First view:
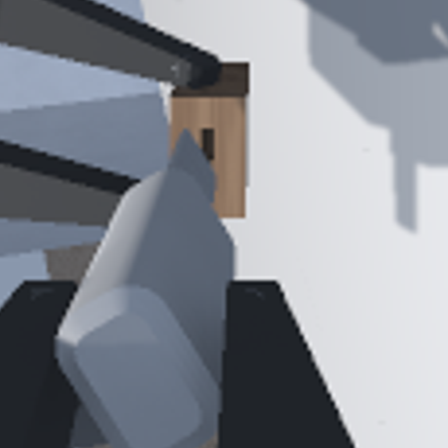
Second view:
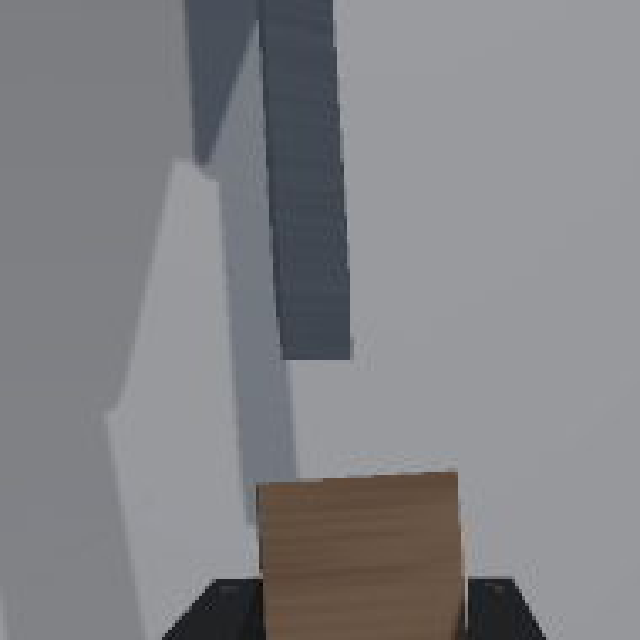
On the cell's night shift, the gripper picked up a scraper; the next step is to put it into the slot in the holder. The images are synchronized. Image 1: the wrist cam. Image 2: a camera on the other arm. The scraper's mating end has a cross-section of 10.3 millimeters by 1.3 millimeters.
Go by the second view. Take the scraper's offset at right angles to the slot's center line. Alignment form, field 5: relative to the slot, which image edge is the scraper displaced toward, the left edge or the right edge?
Left edge

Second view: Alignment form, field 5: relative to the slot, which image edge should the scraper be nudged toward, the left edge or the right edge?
Right edge
